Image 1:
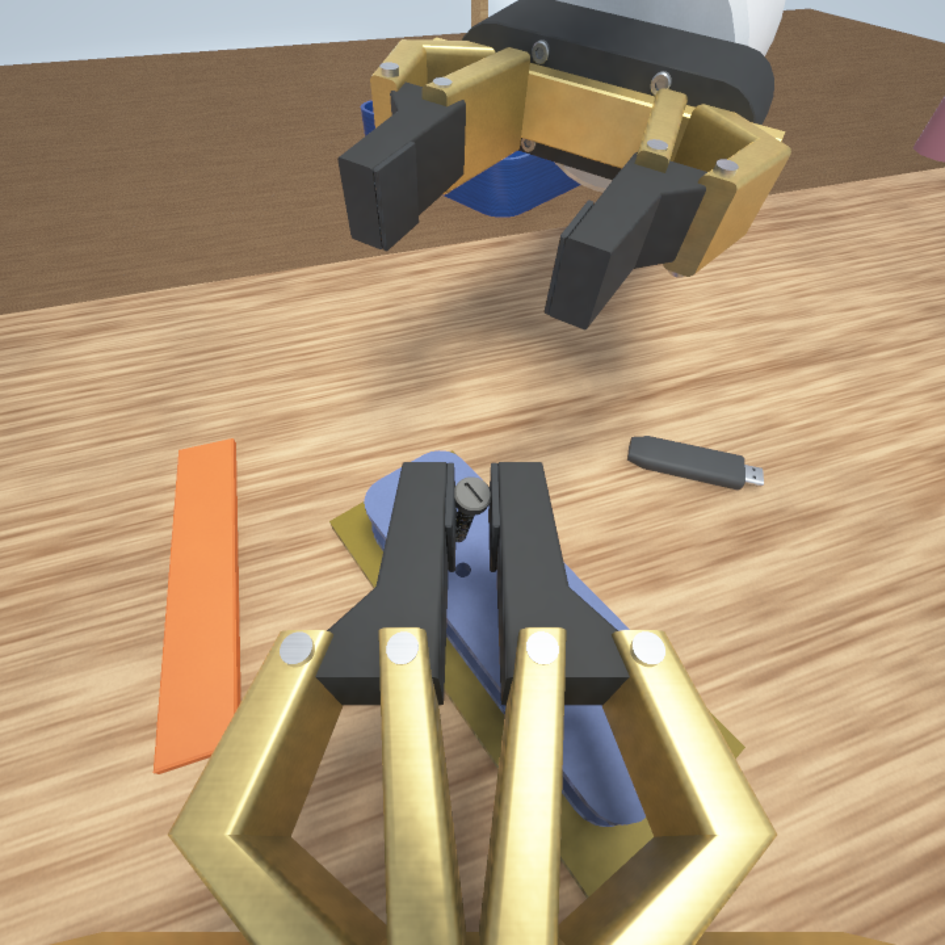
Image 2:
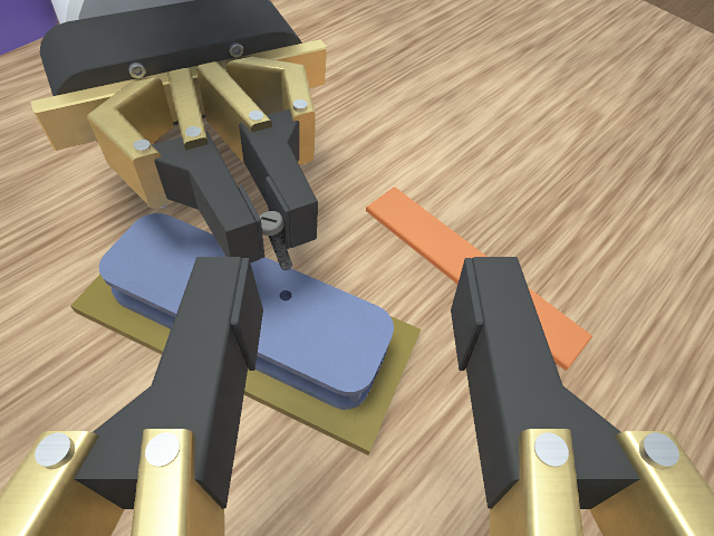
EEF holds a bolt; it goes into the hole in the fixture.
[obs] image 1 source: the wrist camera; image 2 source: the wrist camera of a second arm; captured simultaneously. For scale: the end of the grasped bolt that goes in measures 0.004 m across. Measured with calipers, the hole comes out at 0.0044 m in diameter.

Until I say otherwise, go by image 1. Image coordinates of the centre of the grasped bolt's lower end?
x=458, y=535
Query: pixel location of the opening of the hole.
x=462, y=569
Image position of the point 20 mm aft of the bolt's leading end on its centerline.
x=471, y=497
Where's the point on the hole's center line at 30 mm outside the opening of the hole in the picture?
x=460, y=507
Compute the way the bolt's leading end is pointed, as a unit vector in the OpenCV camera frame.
[-0.16, 0.49, 0.86]
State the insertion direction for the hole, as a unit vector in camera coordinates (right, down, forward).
[0.00, 0.61, 0.79]
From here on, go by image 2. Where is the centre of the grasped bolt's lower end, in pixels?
x=286, y=265
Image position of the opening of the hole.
x=285, y=295
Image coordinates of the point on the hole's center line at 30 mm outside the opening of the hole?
x=283, y=245
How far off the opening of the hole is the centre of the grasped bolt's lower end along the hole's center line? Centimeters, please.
1.8 cm
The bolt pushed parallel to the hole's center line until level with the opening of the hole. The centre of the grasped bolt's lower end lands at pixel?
x=287, y=294
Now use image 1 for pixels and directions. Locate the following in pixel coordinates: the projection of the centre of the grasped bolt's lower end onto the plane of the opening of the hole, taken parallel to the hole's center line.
x=459, y=569
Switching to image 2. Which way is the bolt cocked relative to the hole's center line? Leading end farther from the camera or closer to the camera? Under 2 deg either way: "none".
closer
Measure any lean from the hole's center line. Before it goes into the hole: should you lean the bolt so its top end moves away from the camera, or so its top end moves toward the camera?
toward
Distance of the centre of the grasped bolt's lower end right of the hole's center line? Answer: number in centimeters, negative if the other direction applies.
0.1
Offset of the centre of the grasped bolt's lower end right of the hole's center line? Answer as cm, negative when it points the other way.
0.1
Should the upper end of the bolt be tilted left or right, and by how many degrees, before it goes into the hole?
Right, 12 degrees
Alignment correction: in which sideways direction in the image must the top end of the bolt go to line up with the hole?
Right
